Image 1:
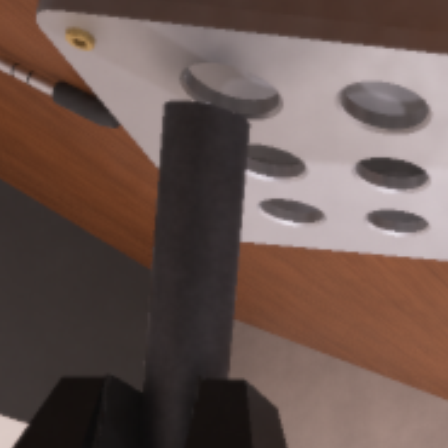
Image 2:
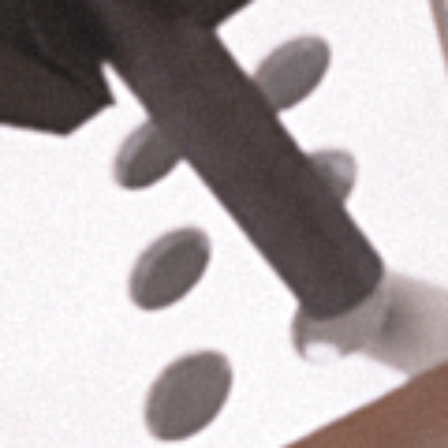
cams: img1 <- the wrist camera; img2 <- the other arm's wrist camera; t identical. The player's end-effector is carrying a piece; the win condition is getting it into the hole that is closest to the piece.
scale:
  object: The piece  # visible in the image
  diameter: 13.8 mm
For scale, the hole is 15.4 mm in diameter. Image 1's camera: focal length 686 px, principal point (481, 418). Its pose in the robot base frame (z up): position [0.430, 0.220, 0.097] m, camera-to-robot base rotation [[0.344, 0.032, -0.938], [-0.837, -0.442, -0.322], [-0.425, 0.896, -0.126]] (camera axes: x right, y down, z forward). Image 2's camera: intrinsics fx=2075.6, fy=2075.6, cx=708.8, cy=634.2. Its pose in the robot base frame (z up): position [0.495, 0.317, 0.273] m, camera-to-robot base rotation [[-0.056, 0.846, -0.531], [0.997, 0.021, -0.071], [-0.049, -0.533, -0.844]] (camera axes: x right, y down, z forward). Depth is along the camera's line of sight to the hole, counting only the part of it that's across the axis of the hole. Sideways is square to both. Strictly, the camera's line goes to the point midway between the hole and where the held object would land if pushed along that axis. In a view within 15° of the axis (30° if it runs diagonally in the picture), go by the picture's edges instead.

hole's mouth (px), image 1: (232, 93)
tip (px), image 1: (207, 116)
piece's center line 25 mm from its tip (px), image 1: (196, 263)
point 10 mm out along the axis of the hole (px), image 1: (226, 148)
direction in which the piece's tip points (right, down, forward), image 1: [0.11, -0.99, -0.08]
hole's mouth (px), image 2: (337, 315)
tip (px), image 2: (343, 284)
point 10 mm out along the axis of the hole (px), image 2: (297, 276)
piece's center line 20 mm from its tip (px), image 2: (263, 180)
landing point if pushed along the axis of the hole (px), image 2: (359, 300)
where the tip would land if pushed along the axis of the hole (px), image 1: (210, 92)

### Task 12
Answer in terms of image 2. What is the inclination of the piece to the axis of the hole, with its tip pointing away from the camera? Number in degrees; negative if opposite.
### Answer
-9

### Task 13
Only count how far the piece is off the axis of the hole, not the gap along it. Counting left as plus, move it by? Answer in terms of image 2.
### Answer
3.8 mm

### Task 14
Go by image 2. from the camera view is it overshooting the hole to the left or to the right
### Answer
to the right

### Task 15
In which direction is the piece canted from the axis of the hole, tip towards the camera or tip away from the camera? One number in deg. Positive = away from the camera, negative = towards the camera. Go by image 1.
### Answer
-11

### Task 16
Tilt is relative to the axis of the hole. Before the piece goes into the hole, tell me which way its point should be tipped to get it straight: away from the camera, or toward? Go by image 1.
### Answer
Away
